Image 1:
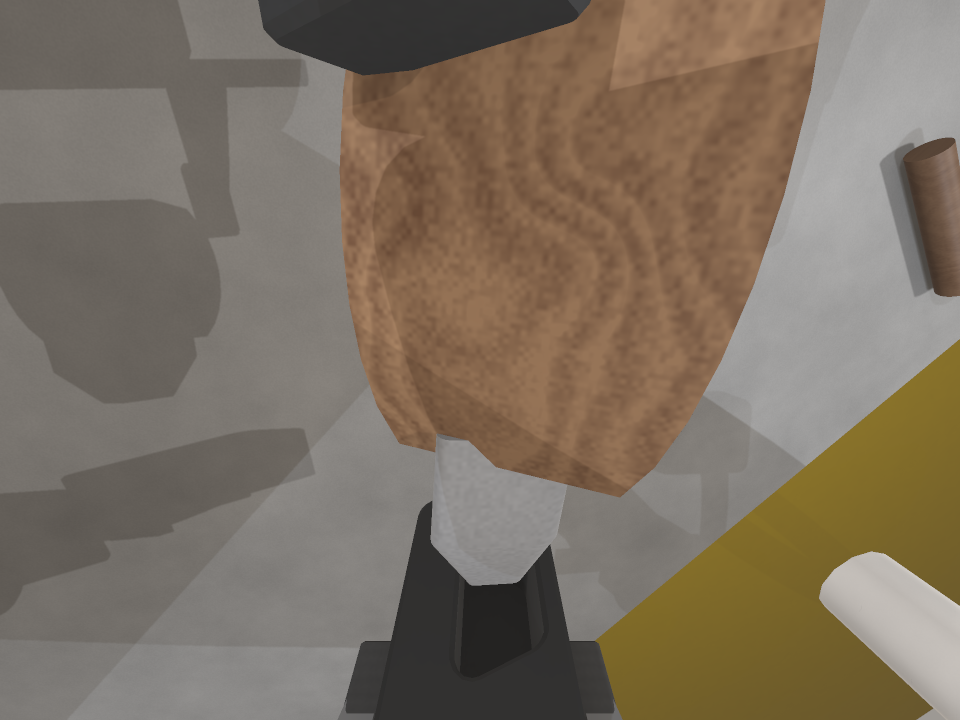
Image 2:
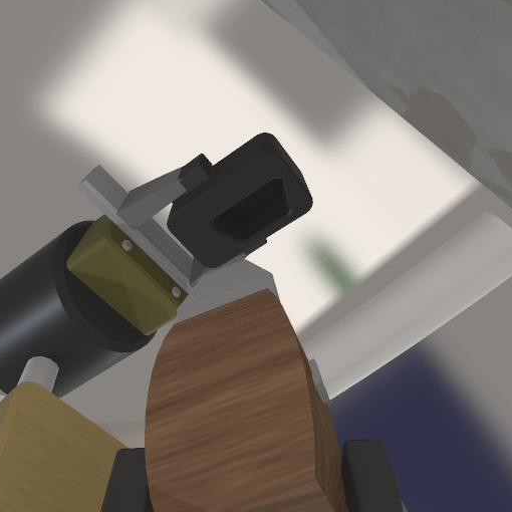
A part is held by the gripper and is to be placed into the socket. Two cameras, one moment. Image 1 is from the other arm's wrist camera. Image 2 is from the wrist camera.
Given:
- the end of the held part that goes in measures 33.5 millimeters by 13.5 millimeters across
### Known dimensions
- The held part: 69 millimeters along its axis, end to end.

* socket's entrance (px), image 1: (498, 574)
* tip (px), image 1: (504, 542)
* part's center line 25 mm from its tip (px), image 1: (525, 399)
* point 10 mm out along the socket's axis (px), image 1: (498, 543)
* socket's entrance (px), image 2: (255, 214)
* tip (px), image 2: (227, 274)
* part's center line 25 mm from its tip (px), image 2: (234, 333)
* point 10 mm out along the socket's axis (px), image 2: (256, 227)
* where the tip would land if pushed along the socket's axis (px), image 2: (228, 231)
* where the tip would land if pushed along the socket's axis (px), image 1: (500, 647)

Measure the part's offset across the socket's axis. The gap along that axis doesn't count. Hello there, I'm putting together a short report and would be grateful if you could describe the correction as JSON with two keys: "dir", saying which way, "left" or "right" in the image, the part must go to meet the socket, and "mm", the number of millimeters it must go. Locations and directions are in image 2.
{"dir": "right", "mm": 11.9}

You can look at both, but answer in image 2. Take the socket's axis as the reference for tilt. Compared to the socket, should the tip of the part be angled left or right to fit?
Right.

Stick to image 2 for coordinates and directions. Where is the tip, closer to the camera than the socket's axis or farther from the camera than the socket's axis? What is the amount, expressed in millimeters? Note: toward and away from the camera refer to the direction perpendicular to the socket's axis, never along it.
8.2 mm farther

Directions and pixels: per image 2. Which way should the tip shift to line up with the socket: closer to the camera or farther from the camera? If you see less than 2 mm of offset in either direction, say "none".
closer

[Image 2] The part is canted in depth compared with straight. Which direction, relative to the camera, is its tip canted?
Toward the camera

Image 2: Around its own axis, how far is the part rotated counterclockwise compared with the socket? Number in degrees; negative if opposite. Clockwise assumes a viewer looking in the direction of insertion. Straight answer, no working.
-15

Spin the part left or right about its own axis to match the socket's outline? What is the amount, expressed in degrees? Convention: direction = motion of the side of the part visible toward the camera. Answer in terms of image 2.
15 degrees left

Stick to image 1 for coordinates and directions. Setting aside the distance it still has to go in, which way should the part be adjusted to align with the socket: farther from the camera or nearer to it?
Farther

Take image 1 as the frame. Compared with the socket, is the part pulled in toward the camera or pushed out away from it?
Pulled in

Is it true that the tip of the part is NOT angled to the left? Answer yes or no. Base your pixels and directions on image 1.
no
